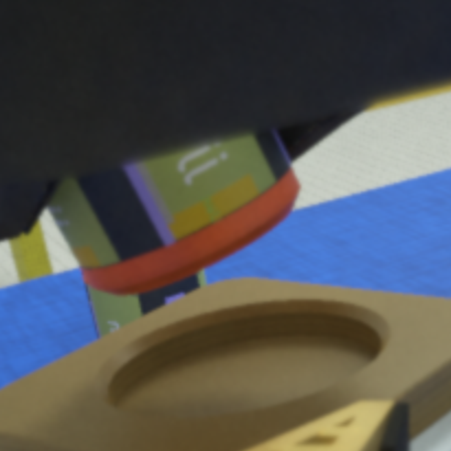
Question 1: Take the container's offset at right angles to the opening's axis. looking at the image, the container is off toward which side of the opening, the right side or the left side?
the left side

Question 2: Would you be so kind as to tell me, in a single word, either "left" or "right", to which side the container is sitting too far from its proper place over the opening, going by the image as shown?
left

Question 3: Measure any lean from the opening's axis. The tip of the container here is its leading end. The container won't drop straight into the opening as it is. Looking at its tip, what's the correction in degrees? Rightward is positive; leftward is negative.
-15°

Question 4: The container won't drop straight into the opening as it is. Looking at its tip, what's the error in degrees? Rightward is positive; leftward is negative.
+15°

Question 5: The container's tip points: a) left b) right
b

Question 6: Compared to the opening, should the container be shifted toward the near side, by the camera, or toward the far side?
Toward the near side, 7.6 mm.
